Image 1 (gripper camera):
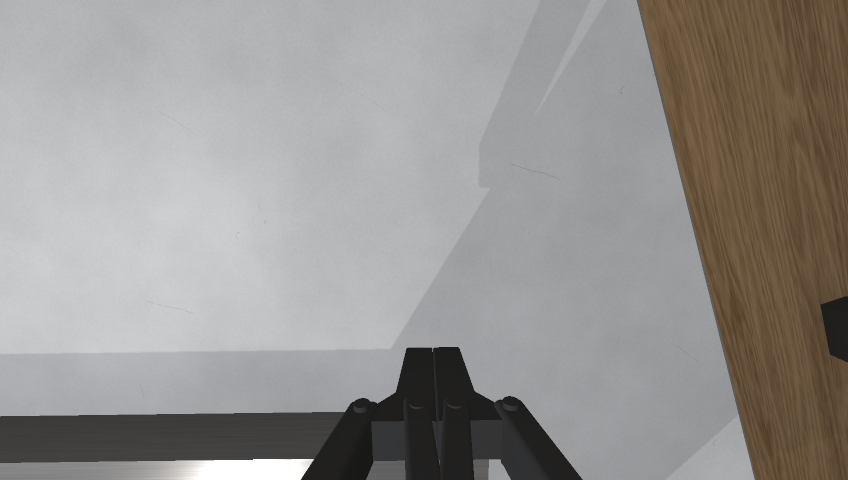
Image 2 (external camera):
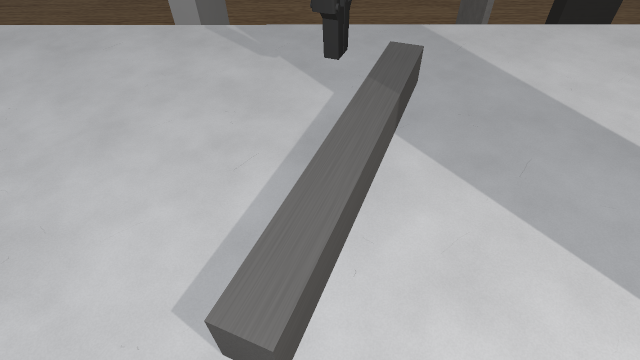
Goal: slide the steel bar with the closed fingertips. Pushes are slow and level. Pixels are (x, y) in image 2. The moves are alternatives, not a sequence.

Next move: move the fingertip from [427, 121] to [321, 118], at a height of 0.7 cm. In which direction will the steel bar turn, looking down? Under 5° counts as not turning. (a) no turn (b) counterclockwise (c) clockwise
b

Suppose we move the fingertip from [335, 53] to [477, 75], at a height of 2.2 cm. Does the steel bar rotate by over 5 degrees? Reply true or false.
true

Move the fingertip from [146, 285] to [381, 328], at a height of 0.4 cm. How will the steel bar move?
It slides, and turns counterclockwise by about 25° (seen from above).

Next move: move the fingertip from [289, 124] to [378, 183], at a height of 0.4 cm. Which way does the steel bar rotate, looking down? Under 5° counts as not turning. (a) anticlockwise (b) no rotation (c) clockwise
b

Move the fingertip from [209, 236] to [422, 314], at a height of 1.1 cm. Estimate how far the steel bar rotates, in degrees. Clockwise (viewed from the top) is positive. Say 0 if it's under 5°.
-29

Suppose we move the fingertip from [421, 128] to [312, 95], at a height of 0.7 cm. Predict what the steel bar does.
It slides, and turns counterclockwise by about 30° (seen from above).

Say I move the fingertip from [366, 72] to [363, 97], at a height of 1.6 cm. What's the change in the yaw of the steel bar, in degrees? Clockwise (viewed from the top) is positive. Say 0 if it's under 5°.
0

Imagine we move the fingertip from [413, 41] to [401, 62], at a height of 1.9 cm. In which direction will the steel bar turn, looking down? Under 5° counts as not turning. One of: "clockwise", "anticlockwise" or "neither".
neither

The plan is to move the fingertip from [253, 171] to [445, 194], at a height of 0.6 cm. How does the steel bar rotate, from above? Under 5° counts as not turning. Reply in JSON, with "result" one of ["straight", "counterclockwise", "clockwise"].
{"result": "counterclockwise"}
